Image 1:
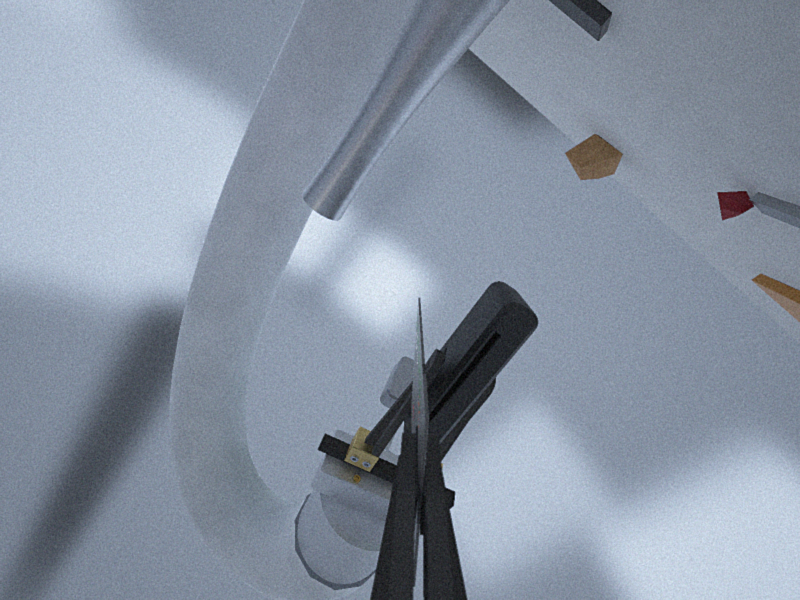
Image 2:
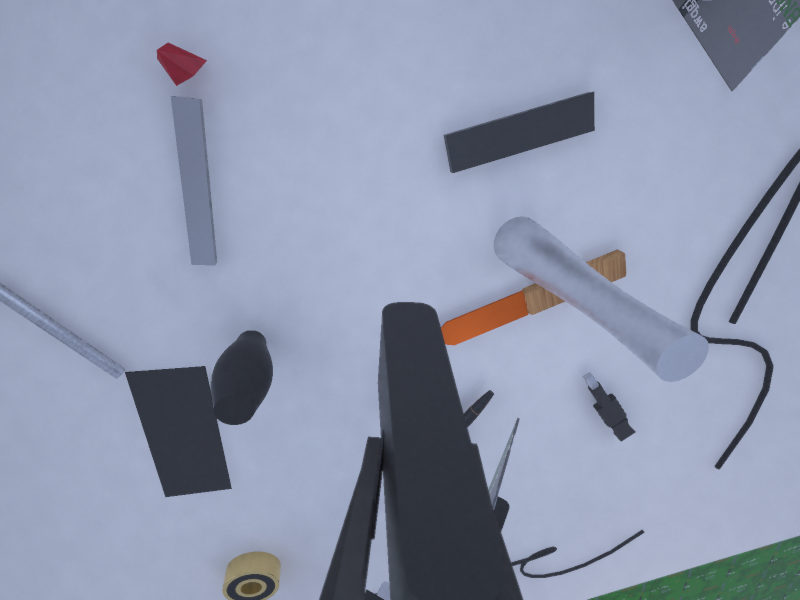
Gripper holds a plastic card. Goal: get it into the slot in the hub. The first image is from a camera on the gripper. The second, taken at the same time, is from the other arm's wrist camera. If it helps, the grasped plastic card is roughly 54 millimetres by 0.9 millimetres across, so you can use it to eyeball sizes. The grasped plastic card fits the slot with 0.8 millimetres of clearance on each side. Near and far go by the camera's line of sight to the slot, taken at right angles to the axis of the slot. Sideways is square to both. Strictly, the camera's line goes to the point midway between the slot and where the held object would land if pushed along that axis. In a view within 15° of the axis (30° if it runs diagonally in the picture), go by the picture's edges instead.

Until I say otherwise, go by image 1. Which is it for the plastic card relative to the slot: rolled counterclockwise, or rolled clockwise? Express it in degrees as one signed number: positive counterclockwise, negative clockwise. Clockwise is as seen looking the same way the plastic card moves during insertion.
31
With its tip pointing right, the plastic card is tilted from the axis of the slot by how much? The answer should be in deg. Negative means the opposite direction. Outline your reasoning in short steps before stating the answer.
Tip at (415, 354)
50 mm back along its center line: (417, 422)
If it were straight, that would be at (415, 420)
The difference has a component of 2.2 px right
At about 3.0 px/mm, that's 2.2 / 3.0 = 0.7 mm
Its rear end leans asin(0.7 / 50) = 1° that way, so its tip points left
Answer: -1
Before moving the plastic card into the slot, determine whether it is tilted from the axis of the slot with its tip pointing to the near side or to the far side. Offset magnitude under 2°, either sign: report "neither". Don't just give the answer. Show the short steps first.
If it were straight, the plastic card would be seen about 26° from end-on
It's seen about 27° from end-on
Its rear end leans 27 - 26 = 1° to the far side, so its tip points to the near side
Answer: neither
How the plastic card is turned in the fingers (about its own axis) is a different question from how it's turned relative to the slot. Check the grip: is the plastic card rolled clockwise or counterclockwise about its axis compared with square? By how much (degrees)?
0°
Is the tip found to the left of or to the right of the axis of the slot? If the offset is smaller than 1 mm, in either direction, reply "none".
Left
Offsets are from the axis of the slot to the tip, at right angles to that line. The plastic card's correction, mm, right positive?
19.1 mm
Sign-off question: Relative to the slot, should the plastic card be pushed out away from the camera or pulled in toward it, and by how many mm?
Out away from the camera, 15.6 mm
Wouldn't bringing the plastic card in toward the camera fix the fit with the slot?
No
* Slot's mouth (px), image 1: (460, 380)
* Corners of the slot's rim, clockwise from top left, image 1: (495, 332), (500, 335), (428, 424), (424, 421)
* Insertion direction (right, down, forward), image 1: [0.04, -0.31, 0.95]
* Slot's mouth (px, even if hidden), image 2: (425, 479)
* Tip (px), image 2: (501, 477)
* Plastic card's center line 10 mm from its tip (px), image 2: (494, 494)
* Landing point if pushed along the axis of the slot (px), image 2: (501, 477)
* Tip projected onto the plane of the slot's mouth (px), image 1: (415, 353)
